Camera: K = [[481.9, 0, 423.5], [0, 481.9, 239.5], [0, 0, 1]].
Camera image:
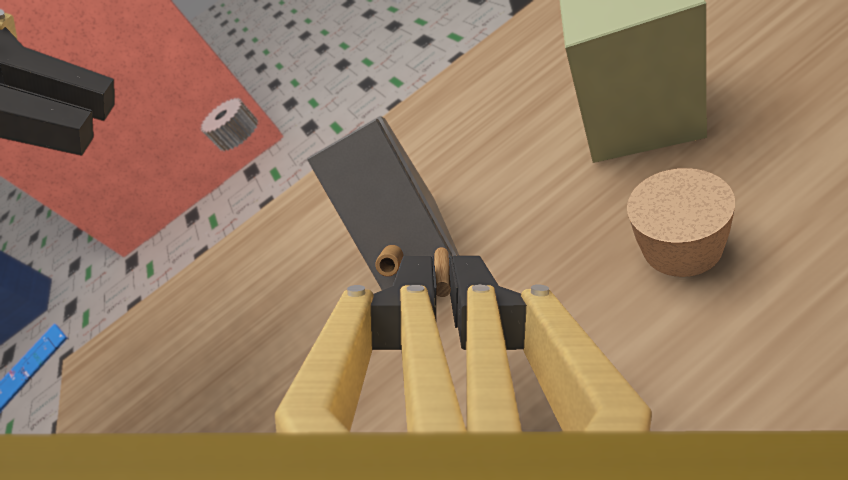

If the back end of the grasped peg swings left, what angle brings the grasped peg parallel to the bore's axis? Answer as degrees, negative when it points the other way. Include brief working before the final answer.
Tip at [441, 253]
30 mm back along its center line: [442, 286]
If it were straight, that would be at [440, 272]
The difference has a component of 2.4 px right
At about 3.15 px/mm, that's 2.4 / 3.15 = 0.8 mm
Its back end leans asin(0.8 / 30) = 2° that way, so its tip points left
Final answer: 2
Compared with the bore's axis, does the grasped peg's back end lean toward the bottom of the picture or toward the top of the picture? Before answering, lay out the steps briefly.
Tip at [441, 253]
30 mm back along its center line: [442, 286]
If it were straight, that would be at [440, 272]
The difference has a component of 13.5 px toward the bottom of the picture
At about 3.06 px/mm, that's 13.5 / 3.06 = 4.4 mm
Its back end leans asin(4.4 / 30) = 8° that way, so its tip points toward the top of the picture
Final answer: Down
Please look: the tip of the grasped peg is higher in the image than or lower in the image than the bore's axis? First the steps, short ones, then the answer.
Tip at [441, 253], bore at [387, 265]
Gap along the axis ≈ 12.3 mm
Pushed straight in, it lands at [441, 247]
Its miss has a component of 17.9 px toward the top of the picture
Scale that way ≈ 2.42 px/mm
Offset = 17.9 / 2.42 = 7.4 mm
Final answer: Higher
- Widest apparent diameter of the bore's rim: 15 px
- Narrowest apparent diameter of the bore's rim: 15 px
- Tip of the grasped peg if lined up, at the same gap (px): [383, 272]
